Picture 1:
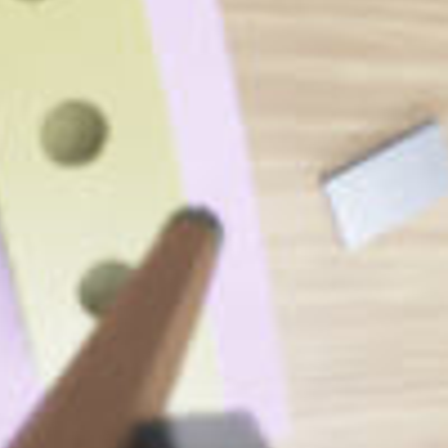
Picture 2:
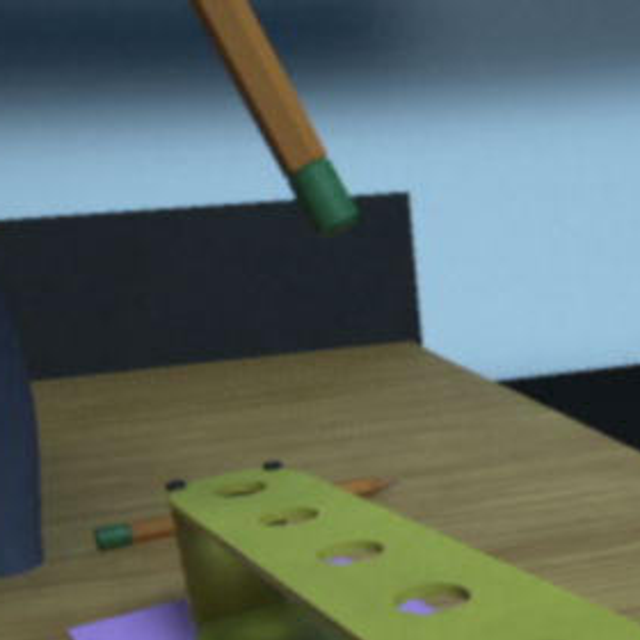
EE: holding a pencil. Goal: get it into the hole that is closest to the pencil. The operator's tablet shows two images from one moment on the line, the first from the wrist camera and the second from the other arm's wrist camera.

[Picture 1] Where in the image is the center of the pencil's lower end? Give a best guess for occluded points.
(194, 234)
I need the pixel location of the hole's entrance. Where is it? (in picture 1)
(74, 133)
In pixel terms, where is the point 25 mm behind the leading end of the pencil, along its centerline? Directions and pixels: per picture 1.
(178, 266)
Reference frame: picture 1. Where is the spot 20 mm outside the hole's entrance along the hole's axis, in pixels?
(92, 157)
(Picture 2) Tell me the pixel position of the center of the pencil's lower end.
(339, 229)
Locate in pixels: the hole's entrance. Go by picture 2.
(350, 551)
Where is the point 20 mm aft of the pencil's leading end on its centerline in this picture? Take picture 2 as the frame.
(289, 136)
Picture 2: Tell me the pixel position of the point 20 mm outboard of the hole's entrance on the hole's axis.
(340, 467)
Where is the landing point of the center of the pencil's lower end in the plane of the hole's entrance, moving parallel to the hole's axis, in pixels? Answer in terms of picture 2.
(375, 546)
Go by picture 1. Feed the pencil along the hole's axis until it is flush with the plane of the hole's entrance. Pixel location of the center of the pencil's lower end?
(101, 131)
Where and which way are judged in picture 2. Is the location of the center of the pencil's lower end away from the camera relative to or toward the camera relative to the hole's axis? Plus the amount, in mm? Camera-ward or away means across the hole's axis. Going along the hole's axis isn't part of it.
1 mm away
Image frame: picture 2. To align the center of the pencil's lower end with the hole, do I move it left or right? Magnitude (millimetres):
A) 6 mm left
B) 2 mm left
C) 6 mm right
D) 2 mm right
A
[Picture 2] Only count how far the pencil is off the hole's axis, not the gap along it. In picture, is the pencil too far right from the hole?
Yes
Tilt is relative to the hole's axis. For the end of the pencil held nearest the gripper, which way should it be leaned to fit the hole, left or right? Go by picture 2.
right
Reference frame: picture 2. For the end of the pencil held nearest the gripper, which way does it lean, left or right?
left
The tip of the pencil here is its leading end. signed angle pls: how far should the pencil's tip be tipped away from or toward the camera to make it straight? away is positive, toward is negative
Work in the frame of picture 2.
+4.8°
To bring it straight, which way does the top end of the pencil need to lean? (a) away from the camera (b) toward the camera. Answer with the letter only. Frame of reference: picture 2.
b
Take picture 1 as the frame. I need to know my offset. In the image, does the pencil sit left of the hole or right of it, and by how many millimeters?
Right of it, 6 mm
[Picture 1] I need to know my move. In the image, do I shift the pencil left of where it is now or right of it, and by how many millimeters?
Left of it, 6 mm
